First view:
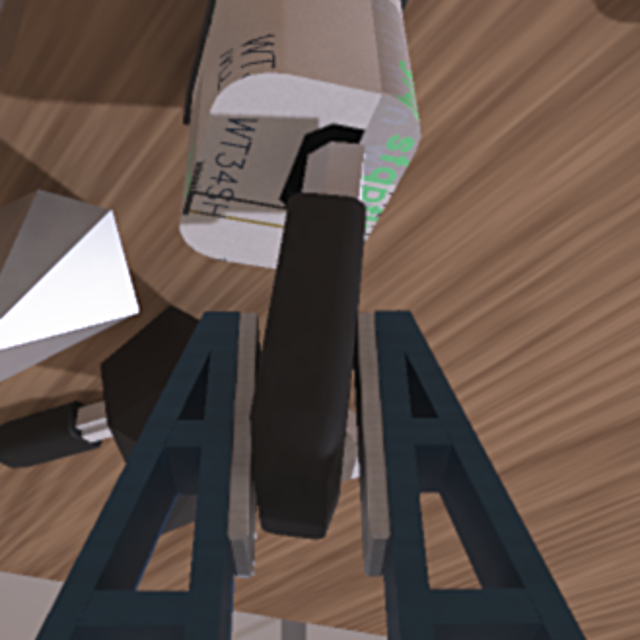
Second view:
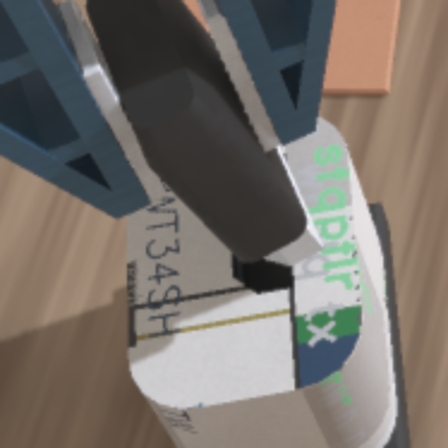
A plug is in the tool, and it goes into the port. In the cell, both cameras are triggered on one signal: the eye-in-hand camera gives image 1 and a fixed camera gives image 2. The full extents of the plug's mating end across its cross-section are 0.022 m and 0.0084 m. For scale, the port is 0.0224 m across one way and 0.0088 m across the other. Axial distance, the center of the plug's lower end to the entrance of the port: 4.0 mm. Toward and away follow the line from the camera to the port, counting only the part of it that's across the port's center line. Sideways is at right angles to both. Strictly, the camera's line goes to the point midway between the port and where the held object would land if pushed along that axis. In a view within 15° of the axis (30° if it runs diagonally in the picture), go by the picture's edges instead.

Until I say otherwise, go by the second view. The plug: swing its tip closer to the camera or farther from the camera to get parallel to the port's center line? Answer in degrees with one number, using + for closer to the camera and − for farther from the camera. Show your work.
If it were straight, the plug would be seen about 31° from end-on
It's seen about 30° from end-on
Its back end leans 31 - 30 = 1° closer to the camera, so its tip points farther from the camera
=> 1
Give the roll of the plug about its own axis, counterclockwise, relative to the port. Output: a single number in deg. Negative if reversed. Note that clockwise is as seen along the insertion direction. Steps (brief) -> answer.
Across its tip, its midline runs from (245, 215) to (297, 188)
Matched to the port, that would run from (243, 208) to (299, 195)
So it's rolled about 17° counterclockwise
=> 17
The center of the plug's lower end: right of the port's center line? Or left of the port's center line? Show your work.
Tip at (271, 201), port at (260, 224)
Gap along the axis ≈ 4.0 mm
Pushed straight in, it lands at (277, 214)
Its miss has a component of 19.3 px right
Scale that way ≈ 7.07 px/mm
Offset = 19.3 / 7.07 = 2.7 mm
=> right
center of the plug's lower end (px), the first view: (335, 189)
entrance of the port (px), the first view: (317, 172)
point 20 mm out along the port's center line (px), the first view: (321, 272)
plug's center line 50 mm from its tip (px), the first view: (292, 503)
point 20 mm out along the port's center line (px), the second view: (230, 158)
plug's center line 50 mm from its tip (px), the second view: (140, 51)
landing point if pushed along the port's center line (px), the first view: (334, 170)
